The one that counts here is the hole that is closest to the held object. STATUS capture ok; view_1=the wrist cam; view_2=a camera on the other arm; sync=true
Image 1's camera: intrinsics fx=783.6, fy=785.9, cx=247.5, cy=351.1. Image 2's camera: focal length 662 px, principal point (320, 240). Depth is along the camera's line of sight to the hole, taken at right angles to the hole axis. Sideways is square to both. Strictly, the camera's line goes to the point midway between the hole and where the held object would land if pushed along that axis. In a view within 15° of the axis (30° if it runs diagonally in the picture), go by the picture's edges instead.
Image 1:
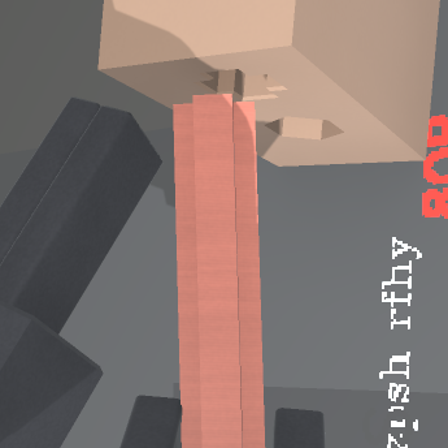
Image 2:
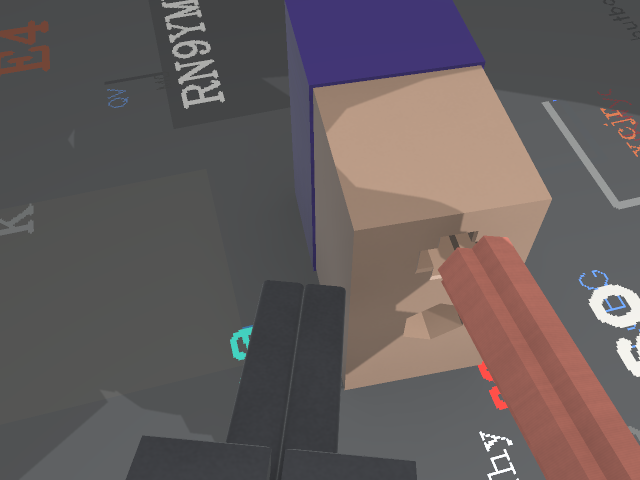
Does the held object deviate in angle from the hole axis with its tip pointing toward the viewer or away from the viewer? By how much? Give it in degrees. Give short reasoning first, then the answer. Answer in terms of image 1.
If it were straight, the held object would be seen about 74° from end-on
It's seen about 70° from end-on
Its tail end leans 74 - 70 = 4° toward the viewer, so its tip points away from the viewer
So: away, 4°
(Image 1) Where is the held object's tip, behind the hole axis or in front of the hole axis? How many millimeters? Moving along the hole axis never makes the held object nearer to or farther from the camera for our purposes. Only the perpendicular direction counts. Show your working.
Image 1: tip at (214, 109), hole at (240, 85)
Image 2: tip at (473, 259), hole at (453, 256)
Let g be the gap along the axis, d the offset away from image 1's camera, and s the offset to the right in image 1
s ≈ -4.4 mm
In image 1 it looks 4.6 mm out along the axis: 0.95 g + 0.31 d = 4.6
In image 2 it looks 3.7 mm across the axis (right is positive): -0.8 d + 0.6 s = 3.7
Solving: g = 7.4 mm, d = -7.9 mm
So: in front, 7.9 mm
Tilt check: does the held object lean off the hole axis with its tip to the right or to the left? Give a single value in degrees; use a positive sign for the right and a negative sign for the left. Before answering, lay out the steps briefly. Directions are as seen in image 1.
Tip at (214, 109)
50 mm back along its center line: (222, 379)
If it were straight, that would be at (191, 377)
The difference has a component of 30.8 px to the right
At about 5.42 px/mm, that's 30.8 / 5.42 = 5.7 mm
Its tail end leans asin(5.7 / 50) = 7° that way, so its tip points to the left
So: -7
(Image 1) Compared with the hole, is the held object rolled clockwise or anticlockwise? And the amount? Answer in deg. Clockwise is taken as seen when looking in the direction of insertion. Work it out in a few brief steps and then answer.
Across its tip, its midline runs from (175, 111) to (254, 108)
Matched to the hole, that would run from (181, 117) to (249, 101)
So it's rolled about 28° clockwise
So: clockwise, 28°
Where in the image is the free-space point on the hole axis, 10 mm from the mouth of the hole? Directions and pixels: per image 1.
(235, 136)
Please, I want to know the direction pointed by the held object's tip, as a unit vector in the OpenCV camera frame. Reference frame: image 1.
[-0.03, -1.00, 0.05]
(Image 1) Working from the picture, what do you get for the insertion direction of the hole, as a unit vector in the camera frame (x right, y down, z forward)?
[0.09, -1.00, -0.01]
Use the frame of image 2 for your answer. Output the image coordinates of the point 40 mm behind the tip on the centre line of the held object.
(579, 442)
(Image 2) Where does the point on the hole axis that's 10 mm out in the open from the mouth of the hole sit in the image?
(467, 294)
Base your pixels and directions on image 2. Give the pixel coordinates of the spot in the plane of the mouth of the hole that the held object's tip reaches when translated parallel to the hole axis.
(462, 231)
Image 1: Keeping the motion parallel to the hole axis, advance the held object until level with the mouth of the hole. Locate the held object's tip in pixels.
(218, 69)
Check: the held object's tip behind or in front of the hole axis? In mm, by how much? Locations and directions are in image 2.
in front, 8.3 mm
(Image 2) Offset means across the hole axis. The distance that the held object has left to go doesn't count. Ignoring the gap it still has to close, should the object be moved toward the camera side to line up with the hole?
No
